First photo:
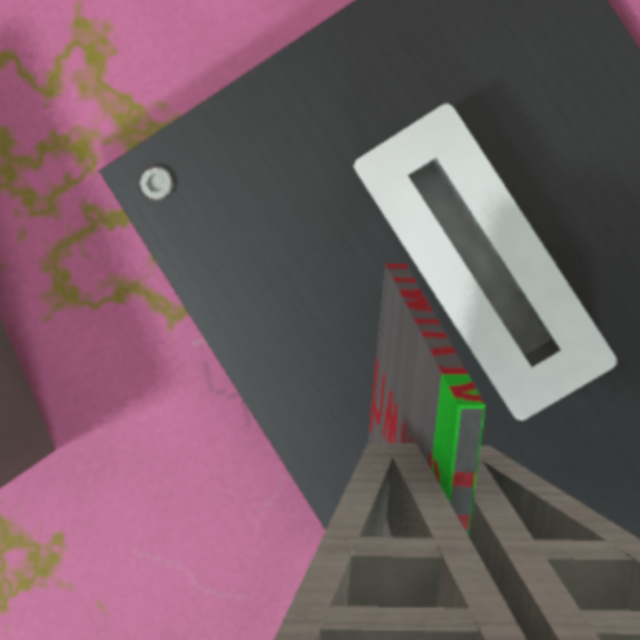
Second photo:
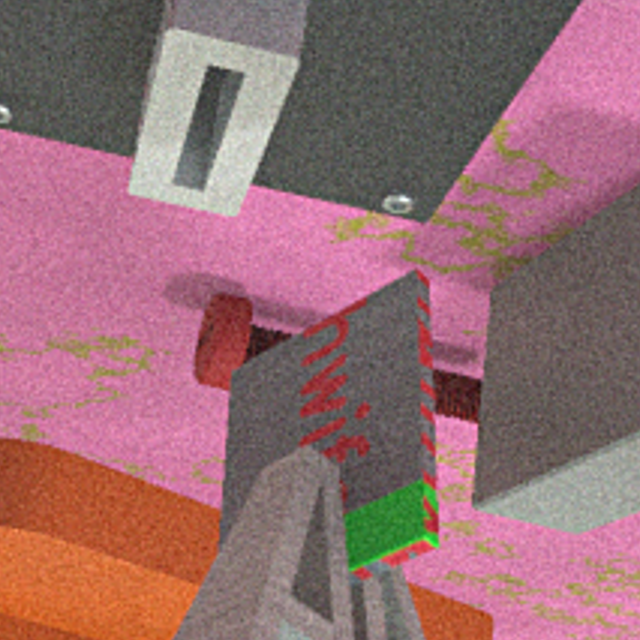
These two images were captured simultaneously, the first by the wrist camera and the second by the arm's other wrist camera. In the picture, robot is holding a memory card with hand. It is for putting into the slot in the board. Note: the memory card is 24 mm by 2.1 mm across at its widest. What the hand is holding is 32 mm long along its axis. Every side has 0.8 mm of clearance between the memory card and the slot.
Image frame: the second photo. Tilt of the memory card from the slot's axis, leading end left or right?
Left
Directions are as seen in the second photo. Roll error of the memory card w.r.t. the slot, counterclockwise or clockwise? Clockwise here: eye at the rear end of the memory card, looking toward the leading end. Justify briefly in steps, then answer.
Across its leading end, its midline runs from [237, 375] to [423, 272]
Matched to the slot, that would run from [297, 400] to [359, 240]
So it's rolled about 36° clockwise
=> Clockwise
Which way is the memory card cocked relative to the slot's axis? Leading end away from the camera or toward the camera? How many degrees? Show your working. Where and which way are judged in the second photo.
If it were straight, the memory card would be seen about 67° from end-on
It's seen about 46° from end-on
Its rear end leans 67 - 46 = 21° toward the camera, so its leading end points away from the camera
=> 21° away
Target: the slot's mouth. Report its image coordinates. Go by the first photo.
[483, 262]
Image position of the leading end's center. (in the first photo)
[384, 375]
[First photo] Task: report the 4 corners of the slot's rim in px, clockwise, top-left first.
[407, 175], [436, 156], [561, 350], [531, 368]
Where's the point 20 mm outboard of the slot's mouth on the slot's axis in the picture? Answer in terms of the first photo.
[494, 269]
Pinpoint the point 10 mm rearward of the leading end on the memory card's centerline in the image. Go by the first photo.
[403, 420]
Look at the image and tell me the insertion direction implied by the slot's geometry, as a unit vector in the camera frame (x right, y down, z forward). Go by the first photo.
[0.19, -0.05, 0.98]
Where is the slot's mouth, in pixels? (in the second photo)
[205, 132]
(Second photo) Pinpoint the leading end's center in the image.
[326, 325]
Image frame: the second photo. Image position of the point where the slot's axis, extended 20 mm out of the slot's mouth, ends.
[178, 307]
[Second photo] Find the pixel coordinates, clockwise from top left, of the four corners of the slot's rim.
[207, 63], [245, 73], [204, 191], [171, 184]
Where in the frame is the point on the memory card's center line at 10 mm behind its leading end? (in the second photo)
[325, 401]
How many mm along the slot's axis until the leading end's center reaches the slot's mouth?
20.1 mm
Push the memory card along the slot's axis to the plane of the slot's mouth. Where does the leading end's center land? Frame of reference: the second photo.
[348, 149]
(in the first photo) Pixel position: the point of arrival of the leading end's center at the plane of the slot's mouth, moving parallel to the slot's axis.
[387, 355]
